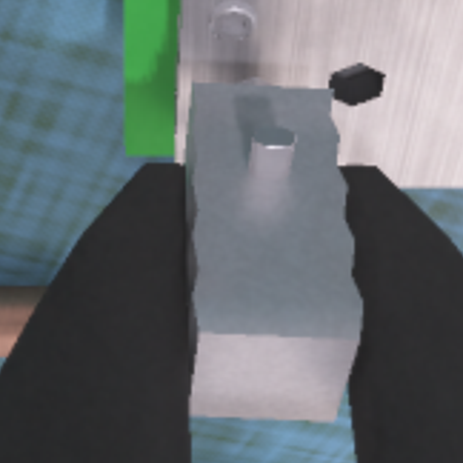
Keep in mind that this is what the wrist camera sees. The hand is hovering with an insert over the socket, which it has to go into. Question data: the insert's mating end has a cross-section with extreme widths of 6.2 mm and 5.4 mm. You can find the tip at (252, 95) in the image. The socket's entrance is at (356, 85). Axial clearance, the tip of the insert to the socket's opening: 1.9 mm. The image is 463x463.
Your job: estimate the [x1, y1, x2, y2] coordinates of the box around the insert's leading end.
[227, 76, 278, 112]

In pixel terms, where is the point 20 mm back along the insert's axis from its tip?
(261, 245)

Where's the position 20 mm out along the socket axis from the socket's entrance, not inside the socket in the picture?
(382, 230)

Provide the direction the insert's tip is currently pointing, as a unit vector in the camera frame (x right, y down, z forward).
[0.01, -0.65, 0.76]

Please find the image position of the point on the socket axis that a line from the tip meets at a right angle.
(358, 97)

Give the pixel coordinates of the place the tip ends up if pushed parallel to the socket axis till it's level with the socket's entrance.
(251, 82)

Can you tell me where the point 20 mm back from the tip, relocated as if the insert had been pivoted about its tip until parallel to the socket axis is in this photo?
(265, 244)

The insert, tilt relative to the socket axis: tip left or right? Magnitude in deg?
1 degree right

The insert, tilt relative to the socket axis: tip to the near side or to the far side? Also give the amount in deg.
0 degrees

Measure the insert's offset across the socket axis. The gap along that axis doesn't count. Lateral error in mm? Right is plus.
-12 mm

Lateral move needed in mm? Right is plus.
12 mm

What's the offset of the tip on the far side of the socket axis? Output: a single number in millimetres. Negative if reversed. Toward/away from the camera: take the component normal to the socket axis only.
-2

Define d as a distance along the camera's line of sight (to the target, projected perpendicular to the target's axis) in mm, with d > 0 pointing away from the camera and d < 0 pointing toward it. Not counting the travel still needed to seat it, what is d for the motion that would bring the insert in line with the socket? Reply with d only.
2
